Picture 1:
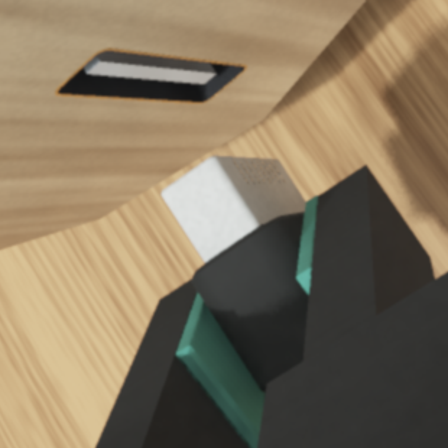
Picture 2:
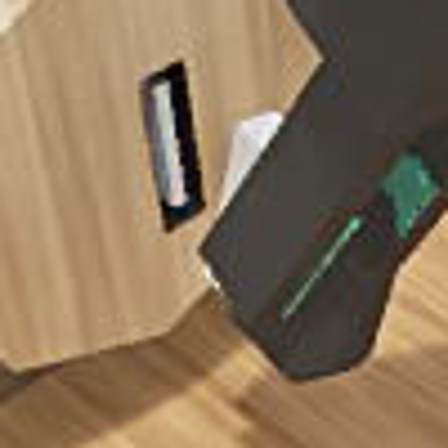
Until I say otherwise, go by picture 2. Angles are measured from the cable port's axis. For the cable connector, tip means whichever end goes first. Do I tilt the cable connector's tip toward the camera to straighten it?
No.
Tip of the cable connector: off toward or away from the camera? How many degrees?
Toward, 6°
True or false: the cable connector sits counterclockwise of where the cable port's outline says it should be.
False.
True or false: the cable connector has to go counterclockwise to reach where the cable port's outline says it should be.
True.
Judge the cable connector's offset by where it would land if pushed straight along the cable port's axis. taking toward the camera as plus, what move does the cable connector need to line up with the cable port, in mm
+0.9 mm
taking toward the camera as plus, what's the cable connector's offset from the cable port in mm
-0.9 mm
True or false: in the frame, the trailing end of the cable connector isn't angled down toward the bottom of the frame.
False
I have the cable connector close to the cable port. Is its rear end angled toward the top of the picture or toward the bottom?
Bottom
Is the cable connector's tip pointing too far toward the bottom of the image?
No
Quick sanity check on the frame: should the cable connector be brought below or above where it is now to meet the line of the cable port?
Below
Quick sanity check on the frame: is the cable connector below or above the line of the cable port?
Above
